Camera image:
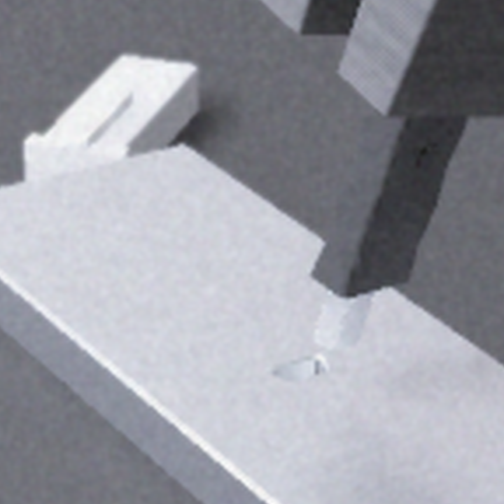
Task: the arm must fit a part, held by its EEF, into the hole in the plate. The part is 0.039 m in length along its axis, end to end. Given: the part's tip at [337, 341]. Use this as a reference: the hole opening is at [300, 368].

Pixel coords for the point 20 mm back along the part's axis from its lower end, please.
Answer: [411, 133]
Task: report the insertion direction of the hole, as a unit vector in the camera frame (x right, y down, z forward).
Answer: [-0.01, 0.86, 0.51]
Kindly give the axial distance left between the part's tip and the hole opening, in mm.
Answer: 4.9 mm
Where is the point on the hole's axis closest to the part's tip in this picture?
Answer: [301, 317]
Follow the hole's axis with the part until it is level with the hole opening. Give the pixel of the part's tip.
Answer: [335, 392]
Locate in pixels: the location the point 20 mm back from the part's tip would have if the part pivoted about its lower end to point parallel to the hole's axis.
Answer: [344, 121]
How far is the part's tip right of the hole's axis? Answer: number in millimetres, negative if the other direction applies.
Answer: 3.1
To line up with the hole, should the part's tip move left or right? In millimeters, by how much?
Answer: left, 3.1 mm
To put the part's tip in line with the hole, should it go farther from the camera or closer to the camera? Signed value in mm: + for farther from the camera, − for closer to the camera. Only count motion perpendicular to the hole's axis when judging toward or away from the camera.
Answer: 4.1
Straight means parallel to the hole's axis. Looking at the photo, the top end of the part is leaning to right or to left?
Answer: right
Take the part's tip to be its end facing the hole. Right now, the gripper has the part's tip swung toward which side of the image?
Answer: Left
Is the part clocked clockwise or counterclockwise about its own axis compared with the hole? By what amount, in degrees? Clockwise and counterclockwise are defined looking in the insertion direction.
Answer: Can't tell exactly from this view: probably between 12 degrees clockwise and 18 degrees counterclockwise. A closer look or another angle would help.
